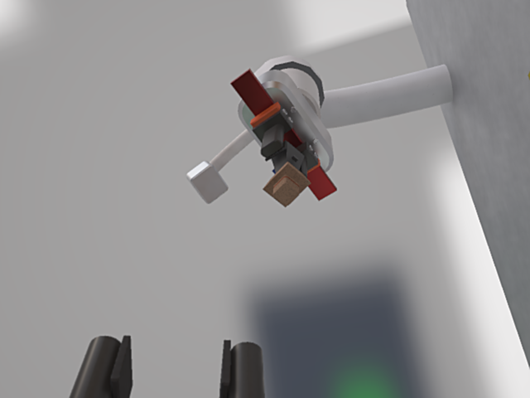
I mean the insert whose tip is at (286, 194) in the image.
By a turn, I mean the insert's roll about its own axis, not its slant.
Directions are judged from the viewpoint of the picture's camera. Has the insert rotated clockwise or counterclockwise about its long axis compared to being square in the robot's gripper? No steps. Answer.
Counterclockwise
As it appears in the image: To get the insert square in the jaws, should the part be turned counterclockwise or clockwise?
Clockwise
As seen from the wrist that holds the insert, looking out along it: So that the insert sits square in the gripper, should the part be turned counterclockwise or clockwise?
Counterclockwise
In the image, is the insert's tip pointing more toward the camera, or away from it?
Toward
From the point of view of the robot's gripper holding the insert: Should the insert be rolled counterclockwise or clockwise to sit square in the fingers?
Counterclockwise
